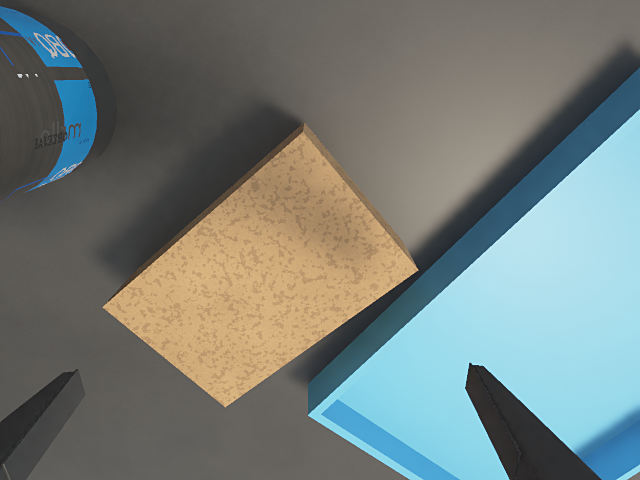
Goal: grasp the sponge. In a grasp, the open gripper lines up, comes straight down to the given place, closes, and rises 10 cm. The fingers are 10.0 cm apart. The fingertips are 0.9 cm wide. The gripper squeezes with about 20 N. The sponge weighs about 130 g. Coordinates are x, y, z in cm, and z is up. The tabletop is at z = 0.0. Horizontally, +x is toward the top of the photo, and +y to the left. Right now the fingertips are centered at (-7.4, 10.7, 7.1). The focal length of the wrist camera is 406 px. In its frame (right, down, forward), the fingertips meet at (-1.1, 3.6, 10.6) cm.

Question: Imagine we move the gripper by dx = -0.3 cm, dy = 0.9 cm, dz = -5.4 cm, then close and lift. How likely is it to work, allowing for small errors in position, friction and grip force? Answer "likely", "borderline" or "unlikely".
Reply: unlikely
